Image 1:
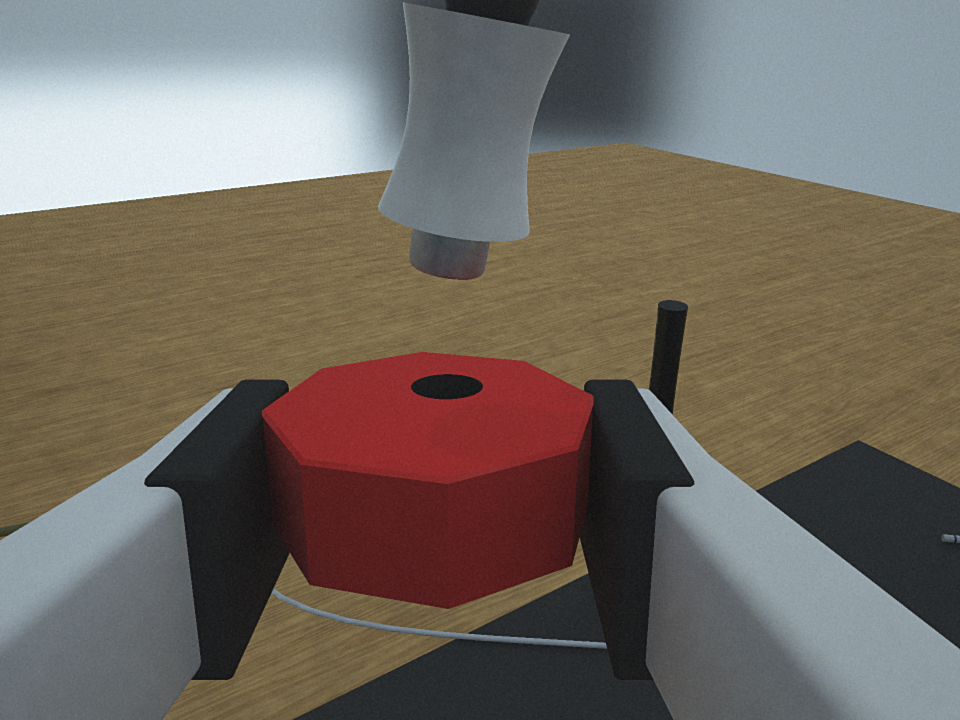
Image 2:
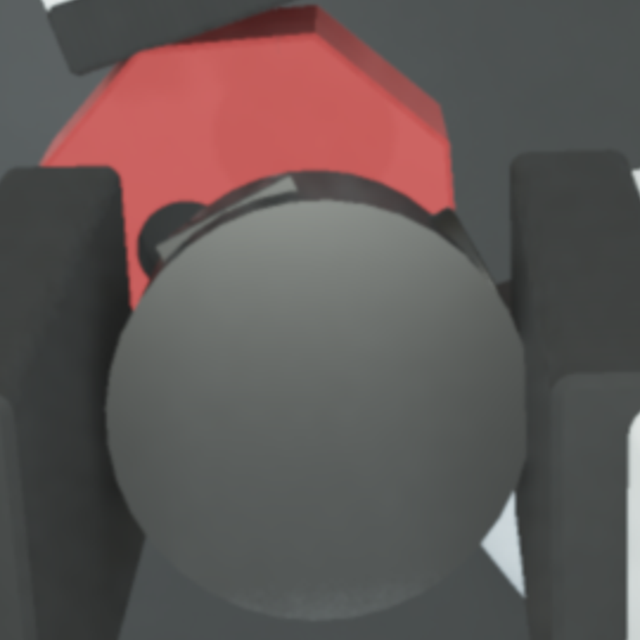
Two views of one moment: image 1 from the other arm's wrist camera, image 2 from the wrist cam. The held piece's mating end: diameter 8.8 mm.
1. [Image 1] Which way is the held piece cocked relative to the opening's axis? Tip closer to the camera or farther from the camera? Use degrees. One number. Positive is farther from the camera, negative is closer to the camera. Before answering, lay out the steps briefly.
If it were straight, the held piece would be seen about 78° from end-on
It's seen about 73° from end-on
Its tail end leans 78 - 73 = 5° closer to the camera, so its tip points farther from the camera
Answer: 5
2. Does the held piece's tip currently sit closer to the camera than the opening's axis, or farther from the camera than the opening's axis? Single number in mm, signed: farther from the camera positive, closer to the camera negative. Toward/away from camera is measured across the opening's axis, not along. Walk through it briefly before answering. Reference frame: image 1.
Image 1: tip at (446, 267), opening at (446, 386)
Image 2: tip at (305, 262), opening at (187, 248)
Let g be the gap along the axis, d the offset away from image 1's camera, and s the offset to the right in image 1
s ≈ 0.1 mm
In image 1 it looks 13.6 mm out along the axis: 0.94 g + 0.35 d = 13.6
In image 2 it looks 10.3 mm across the axis (right is positive): -0.8 d - 0.6 s = 10.3
Solving: g = 19.3 mm, d = -13.0 mm
Answer: -13.0
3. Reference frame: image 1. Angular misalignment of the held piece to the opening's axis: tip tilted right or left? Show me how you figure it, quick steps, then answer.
Tip at (446, 267)
20 mm back along its center line: (476, 85)
If it were straight, that would be at (444, 81)
The difference has a component of 31.0 px right
At about 9.5 px/mm, that's 31.0 / 9.5 = 3.3 mm
Its tail end leans asin(3.3 / 20) = 9° that way, so its tip points left
Answer: Left
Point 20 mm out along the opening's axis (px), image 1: (445, 242)
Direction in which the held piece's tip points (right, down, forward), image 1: [-0.17, 0.90, 0.40]
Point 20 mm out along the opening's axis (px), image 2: (169, 319)
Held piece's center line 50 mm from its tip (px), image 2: (317, 373)
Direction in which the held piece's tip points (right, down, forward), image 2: [-0.09, -0.07, 0.99]
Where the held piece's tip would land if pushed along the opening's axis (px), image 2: (308, 199)
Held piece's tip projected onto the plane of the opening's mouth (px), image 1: (447, 423)
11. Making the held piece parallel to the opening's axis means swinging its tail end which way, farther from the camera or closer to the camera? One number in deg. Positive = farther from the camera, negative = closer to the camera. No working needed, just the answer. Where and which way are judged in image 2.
11
